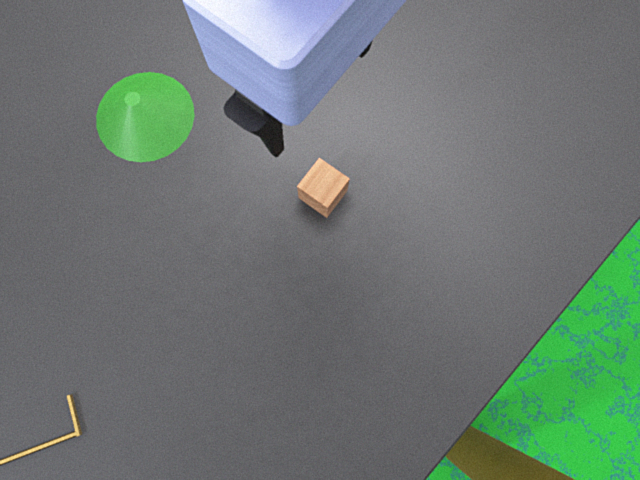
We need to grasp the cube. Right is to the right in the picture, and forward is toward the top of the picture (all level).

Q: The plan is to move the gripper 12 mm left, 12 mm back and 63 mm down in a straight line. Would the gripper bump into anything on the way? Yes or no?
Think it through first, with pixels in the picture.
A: Path of the gripper's tip: (321, 100) to (302, 166)
Height above the table: 108 mm to 44 mm
Nothing is in the way.
Answer: No
